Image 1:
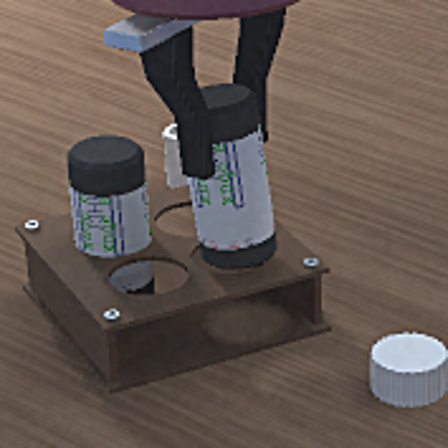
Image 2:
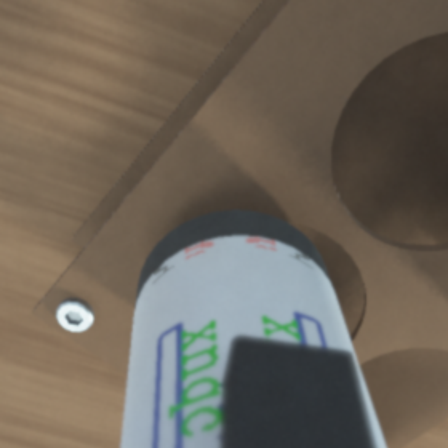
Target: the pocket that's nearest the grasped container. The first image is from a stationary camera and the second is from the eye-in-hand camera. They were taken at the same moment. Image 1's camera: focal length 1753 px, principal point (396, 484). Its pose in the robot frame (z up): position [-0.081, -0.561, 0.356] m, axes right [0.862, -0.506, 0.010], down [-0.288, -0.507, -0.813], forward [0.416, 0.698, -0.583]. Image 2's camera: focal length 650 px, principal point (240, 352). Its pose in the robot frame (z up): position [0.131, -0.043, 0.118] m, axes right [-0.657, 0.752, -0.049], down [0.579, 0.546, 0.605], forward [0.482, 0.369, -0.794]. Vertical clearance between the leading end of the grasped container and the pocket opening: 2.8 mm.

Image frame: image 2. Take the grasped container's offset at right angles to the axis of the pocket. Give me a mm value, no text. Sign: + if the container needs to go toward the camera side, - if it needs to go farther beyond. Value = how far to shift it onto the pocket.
-4.4

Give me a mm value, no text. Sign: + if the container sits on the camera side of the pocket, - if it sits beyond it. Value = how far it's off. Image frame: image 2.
4.4

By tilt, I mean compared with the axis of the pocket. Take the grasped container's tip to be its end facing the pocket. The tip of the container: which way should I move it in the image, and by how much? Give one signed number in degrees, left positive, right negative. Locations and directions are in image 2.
-6.8°
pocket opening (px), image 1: (230, 254)
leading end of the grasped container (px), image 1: (240, 255)
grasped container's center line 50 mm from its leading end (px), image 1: (221, 133)
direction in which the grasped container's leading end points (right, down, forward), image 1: [0.10, 0.84, 0.53]
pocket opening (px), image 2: (271, 306)
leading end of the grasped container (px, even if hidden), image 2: (232, 290)
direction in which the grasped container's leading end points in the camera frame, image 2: [-0.07, -0.62, 0.78]
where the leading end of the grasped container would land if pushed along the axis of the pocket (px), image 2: (233, 281)
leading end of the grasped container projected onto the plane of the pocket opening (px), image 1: (240, 262)
